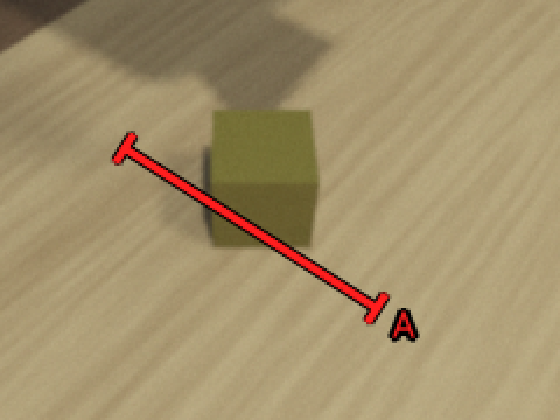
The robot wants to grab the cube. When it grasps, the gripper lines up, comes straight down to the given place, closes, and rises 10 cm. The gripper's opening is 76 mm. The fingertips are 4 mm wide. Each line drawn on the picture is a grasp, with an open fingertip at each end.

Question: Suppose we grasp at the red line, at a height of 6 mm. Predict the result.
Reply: It slips out as the fingers close.
